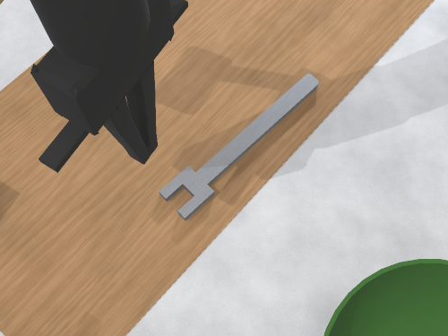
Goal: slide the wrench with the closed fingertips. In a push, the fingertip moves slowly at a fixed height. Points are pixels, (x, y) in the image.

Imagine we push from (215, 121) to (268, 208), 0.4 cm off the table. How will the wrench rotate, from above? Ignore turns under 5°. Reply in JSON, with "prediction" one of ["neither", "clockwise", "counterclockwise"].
{"prediction": "counterclockwise"}
